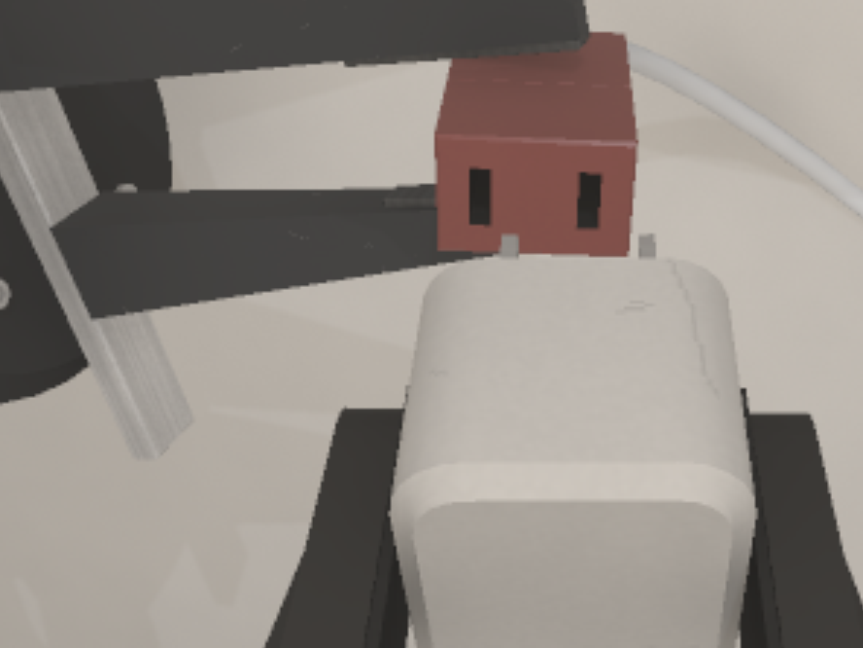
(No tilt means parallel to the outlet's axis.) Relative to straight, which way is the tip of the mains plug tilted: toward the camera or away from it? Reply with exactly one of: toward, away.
toward

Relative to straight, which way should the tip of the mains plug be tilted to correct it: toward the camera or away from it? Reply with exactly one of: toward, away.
away

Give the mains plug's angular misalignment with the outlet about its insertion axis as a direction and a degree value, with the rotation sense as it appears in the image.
anticlockwise 3.2 deg

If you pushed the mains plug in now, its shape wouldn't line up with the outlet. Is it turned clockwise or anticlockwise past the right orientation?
It's turned anticlockwise past it.

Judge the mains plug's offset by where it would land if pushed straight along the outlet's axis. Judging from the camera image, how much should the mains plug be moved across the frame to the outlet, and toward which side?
4.7 mm toward the left

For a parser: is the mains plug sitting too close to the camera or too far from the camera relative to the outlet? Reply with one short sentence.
It is too close to the camera.

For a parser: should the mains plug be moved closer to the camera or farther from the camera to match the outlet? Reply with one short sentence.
It should be moved farther from the camera.
